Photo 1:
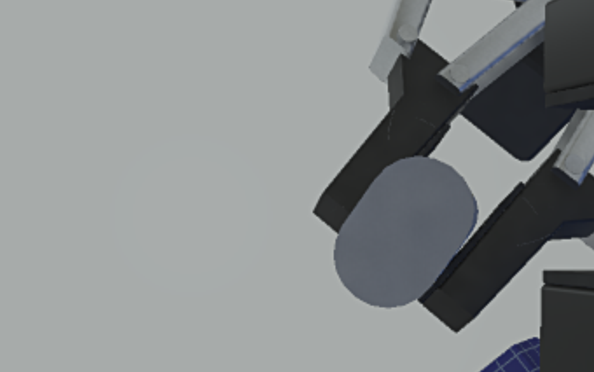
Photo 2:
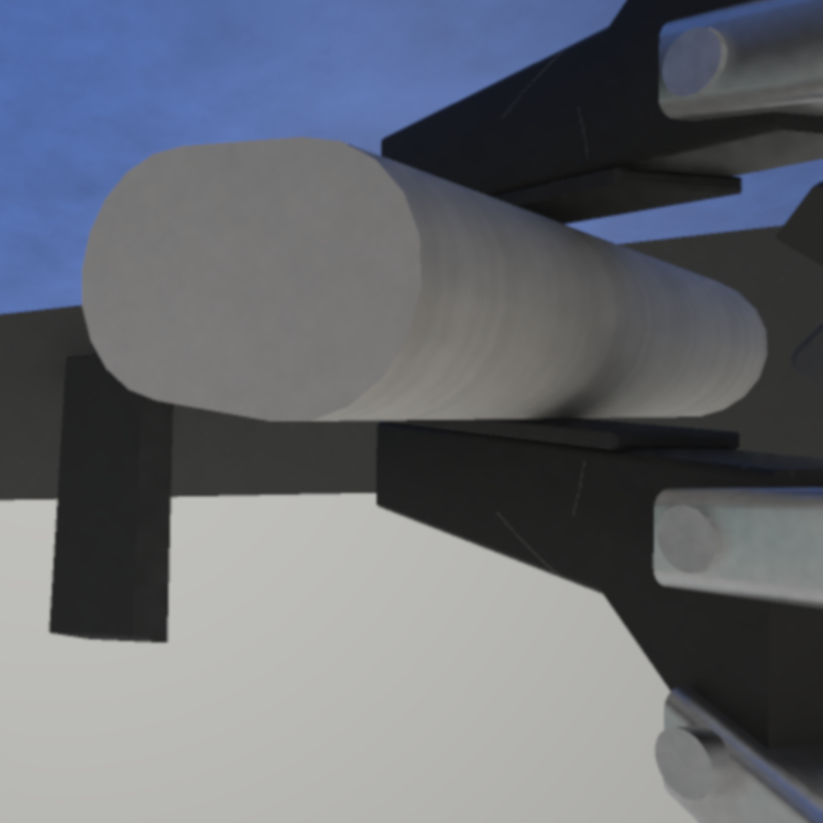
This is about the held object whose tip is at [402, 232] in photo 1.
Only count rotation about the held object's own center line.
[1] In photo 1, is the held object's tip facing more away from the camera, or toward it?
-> toward
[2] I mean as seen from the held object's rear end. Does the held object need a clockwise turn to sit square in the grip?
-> no
